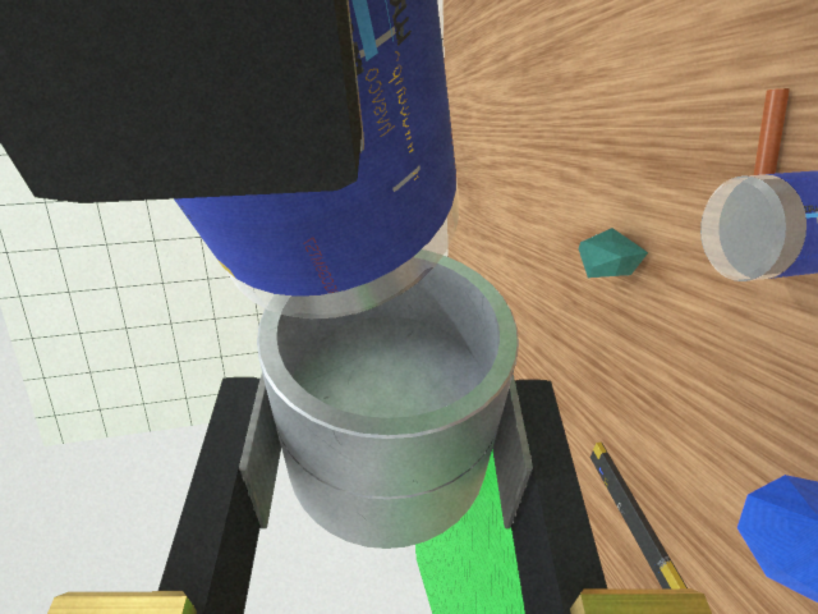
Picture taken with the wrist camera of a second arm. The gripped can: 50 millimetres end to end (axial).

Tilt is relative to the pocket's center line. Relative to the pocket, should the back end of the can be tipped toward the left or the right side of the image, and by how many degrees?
Toward the right side, 12 degrees
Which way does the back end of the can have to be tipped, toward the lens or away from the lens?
Away from the lens
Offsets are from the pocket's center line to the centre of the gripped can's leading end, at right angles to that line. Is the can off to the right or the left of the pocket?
It's off to the left.
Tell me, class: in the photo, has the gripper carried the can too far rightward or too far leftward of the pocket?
It has carried it too far leftward.
